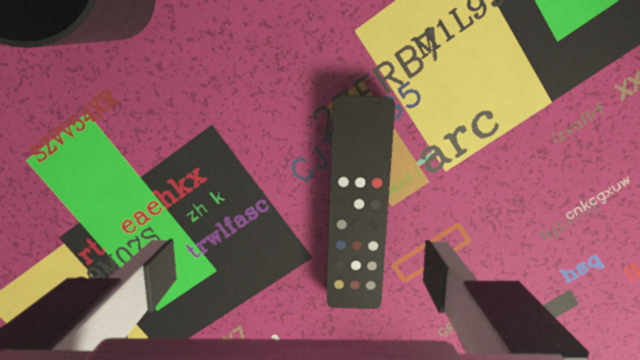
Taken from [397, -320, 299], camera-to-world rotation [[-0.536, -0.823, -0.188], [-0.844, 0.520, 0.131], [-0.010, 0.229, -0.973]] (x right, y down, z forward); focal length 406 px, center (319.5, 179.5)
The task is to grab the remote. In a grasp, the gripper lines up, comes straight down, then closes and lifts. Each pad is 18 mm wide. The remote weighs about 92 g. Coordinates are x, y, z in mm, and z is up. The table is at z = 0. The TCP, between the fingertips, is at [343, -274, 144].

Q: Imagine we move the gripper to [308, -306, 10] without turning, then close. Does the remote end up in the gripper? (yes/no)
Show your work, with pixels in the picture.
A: Open fingertips: [302, 198] and [441, 199]
Their height above the table: 10 mm
Way in: clear.
The fingers overlap it by 7 mm from their tips.
Width at the pads: 42 mm
Once gripped, the pads press on it head-on.
Weight: about 92 g
Center of mass: [357, 205], 6 mm horizontally from the middle of where it's gripped
The pads can hold that.
Answer: yes

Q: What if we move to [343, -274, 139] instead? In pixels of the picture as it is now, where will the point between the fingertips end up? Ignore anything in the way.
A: [299, 254]

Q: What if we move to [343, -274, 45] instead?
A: [308, 195]

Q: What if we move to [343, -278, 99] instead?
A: [310, 219]

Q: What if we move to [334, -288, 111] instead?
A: [336, 231]
